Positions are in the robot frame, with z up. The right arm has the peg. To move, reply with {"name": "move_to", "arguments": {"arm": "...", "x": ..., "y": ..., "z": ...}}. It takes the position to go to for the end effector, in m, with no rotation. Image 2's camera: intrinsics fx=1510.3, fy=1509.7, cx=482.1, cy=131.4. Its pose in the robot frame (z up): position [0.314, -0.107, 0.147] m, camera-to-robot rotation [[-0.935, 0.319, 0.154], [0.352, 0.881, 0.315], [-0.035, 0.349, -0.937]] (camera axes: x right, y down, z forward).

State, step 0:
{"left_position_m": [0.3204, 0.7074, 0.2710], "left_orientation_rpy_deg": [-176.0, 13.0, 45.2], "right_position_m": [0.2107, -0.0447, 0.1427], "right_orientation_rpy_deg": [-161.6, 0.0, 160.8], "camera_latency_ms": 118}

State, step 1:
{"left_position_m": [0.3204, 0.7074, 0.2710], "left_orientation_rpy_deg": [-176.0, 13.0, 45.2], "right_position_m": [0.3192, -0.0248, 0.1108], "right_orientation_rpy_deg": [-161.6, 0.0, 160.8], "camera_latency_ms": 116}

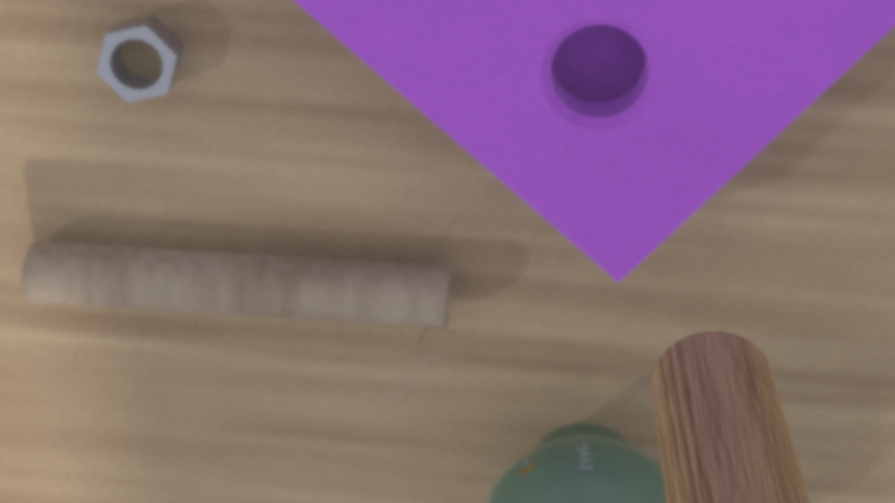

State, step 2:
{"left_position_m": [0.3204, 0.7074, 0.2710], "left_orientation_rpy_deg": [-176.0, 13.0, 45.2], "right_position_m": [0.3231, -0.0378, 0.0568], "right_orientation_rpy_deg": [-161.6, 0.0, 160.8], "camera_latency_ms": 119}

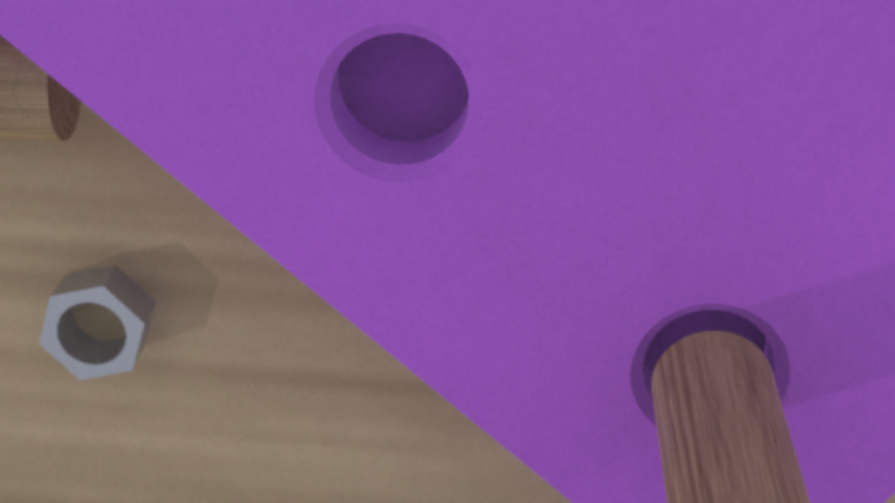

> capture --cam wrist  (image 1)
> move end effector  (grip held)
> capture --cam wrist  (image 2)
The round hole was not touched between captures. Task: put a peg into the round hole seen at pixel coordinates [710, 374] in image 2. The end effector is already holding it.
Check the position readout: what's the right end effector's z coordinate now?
0.0568

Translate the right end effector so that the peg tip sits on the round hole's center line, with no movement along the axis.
{"name": "move_to", "arguments": {"arm": "right", "x": 0.3231, "y": -0.0378, "z": 0.0568}}

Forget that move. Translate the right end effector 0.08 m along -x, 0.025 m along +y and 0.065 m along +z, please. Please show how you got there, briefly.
Now at [0.3231, -0.0378, 0.0568]
Move by [-0.0800, 0.0250, 0.0650]
x: 0.3231 - 0.0800 = 0.2431
y: -0.0378 + 0.0250 = -0.0128
z: 0.0568 + 0.0650 = 0.1218
Final answer: {"name": "move_to", "arguments": {"arm": "right", "x": 0.2431, "y": -0.0128, "z": 0.1218}}
